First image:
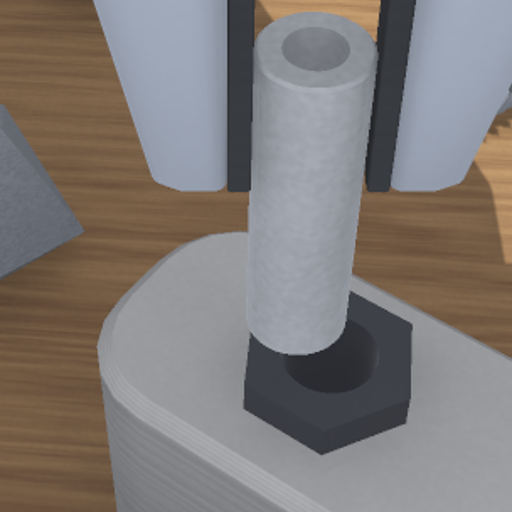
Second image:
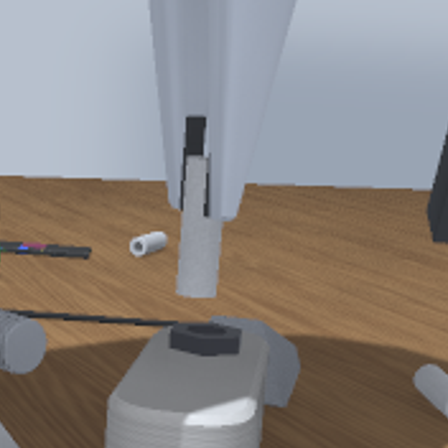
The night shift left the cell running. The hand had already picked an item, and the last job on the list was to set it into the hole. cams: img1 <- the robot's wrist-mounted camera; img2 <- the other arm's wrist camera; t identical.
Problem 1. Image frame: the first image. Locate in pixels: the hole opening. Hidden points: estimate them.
(329, 353)
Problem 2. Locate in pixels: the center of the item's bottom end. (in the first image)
(295, 315)
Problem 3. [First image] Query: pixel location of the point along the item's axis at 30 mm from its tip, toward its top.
(314, 64)
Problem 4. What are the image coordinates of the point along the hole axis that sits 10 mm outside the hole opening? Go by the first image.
(336, 287)
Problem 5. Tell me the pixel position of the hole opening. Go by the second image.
(206, 329)
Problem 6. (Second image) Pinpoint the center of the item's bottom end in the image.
(196, 293)
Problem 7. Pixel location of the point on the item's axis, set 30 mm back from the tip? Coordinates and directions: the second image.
(207, 164)
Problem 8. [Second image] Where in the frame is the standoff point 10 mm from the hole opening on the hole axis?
(210, 287)
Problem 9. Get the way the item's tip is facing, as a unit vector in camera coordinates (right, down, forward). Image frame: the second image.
[-0.07, 0.97, 0.24]
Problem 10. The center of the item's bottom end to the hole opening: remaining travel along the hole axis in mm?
7.9 mm
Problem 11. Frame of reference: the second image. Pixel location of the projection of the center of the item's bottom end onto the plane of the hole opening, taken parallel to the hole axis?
(193, 326)
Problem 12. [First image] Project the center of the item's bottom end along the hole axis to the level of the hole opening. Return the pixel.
(292, 365)
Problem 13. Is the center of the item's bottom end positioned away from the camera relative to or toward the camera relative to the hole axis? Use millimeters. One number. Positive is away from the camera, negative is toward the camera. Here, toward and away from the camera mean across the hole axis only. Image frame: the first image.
-1.9
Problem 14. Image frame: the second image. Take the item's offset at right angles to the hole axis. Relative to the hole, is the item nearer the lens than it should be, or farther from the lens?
Farther
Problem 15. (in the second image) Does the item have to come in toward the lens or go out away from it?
in
